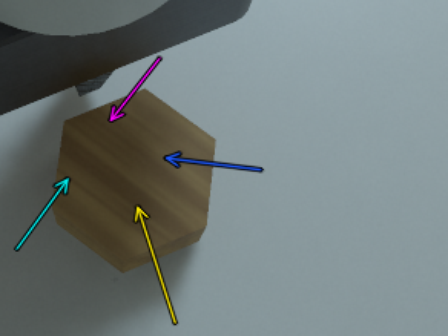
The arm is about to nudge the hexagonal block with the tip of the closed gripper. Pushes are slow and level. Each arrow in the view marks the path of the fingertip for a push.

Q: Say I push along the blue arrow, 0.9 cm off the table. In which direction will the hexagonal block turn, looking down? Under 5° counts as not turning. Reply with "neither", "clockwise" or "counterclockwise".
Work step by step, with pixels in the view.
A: The push goes from (261, 169) to (166, 158).
In the view, it goes mostly left.
The center of mass is at (133, 183).
The push's line passes above the center of mass.
Pushing left, above the center of mass, turns it counterclockwise.
Answer: counterclockwise
